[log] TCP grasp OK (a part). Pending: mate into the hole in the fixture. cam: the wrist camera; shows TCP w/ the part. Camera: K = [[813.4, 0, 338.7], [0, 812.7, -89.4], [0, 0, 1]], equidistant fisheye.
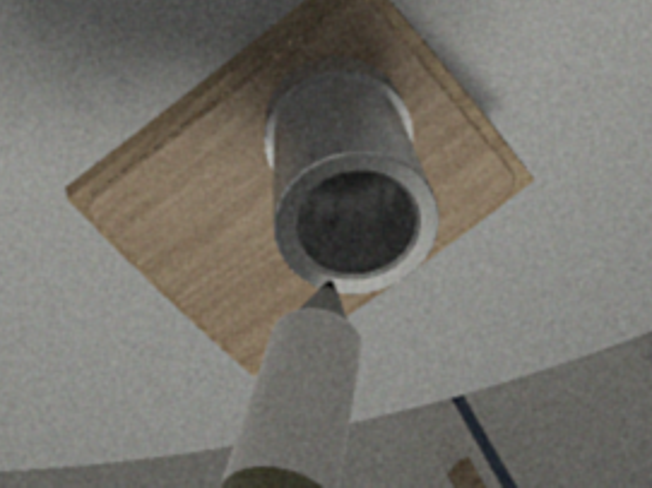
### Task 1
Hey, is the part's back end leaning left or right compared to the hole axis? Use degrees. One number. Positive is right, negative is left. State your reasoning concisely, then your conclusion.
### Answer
Leading end at (330, 283)
50 mm back along its center line: (287, 461)
If it were straight, that would be at (354, 457)
The difference has a component of 66.8 px left
At about 6.87 px/mm, that's 66.8 / 6.87 = 9.7 mm
Its back end leans asin(9.7 / 50) = 11° that way, so its leading end points right
So: -11
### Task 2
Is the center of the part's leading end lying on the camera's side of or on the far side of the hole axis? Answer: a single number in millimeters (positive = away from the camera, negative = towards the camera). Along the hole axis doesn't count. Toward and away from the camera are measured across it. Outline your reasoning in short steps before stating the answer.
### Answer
Leading end at (330, 283), hole at (357, 227)
Gap along the axis ≈ 5.6 mm
Pushed straight in, it lands at (328, 269)
Its miss has a component of 37.0 px away from the camera
Scale that way ≈ 4.16 px/mm
Offset = 37.0 / 4.16 = 8.9 mm
So: 8.9
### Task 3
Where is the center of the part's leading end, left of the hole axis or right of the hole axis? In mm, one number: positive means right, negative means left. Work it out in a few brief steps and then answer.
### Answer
Leading end at (330, 283), hole at (357, 227)
Gap along the axis ≈ 5.6 mm
Pushed straight in, it lands at (328, 269)
Its miss has a component of 35.1 px left
Scale that way ≈ 4.98 px/mm
Offset = 35.1 / 4.98 = 7.0 mm
So: -7.0
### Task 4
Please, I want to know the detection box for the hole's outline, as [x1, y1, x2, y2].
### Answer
[296, 173, 416, 276]
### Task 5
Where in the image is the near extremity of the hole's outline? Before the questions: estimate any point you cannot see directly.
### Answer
(349, 174)
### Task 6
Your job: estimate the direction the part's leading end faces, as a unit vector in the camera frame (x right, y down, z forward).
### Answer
[0.12, -0.14, 0.98]
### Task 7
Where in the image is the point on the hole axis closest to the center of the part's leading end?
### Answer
(360, 240)
